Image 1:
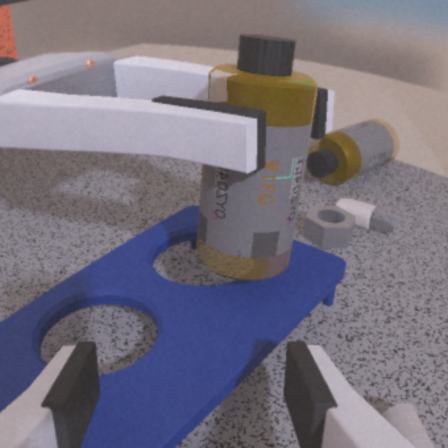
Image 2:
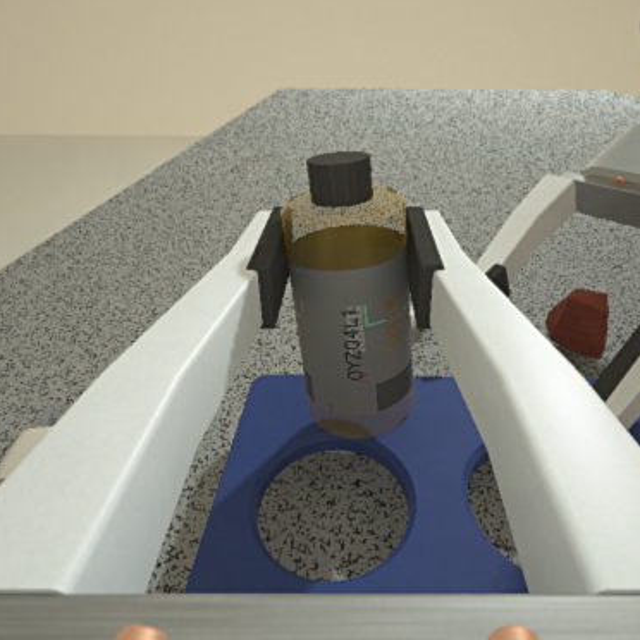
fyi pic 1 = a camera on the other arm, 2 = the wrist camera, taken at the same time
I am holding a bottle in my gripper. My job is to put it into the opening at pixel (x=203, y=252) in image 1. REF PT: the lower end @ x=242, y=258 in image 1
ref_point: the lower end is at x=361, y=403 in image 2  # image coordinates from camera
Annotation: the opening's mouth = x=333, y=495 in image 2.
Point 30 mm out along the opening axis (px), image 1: x=201, y=191
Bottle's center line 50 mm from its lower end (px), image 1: x=256, y=137
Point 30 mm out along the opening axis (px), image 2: x=331, y=419
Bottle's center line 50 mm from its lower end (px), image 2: x=349, y=272
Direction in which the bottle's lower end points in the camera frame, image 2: [0.08, 0.93, 0.35]
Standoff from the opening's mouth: 11 mm
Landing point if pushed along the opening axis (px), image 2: x=361, y=428
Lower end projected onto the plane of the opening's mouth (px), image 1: x=241, y=282

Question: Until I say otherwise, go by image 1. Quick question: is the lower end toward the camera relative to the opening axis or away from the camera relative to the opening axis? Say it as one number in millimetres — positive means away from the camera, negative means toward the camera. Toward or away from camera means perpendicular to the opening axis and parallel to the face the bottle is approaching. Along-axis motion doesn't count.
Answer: -23

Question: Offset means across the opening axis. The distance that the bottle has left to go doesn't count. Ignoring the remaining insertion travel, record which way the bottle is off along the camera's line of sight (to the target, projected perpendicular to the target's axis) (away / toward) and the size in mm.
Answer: Toward, 23 mm

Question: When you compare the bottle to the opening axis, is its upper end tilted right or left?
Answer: Right

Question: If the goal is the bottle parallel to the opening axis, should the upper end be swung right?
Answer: No

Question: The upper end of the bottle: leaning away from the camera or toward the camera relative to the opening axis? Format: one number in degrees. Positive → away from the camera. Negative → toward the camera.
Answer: 3

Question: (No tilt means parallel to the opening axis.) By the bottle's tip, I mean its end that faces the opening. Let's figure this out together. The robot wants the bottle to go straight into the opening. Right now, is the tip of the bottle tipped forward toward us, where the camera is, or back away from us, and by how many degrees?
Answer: Forward toward us, 3 degrees.

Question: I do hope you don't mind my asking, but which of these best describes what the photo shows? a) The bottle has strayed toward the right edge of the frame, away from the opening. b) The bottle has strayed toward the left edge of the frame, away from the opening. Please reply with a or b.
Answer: a

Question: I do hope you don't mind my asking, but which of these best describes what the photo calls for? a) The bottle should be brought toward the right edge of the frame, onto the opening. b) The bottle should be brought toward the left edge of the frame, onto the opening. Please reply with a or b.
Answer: b
